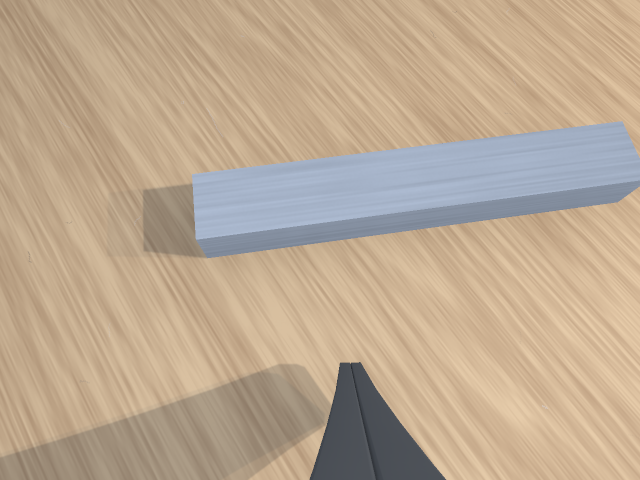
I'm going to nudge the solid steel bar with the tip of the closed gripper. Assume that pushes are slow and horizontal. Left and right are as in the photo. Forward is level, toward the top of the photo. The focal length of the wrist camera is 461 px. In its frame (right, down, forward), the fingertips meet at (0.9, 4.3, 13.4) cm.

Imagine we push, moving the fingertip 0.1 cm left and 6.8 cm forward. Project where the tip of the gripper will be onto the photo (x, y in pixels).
(342, 180)

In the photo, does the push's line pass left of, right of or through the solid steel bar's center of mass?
Left of it

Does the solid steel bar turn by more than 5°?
Yes
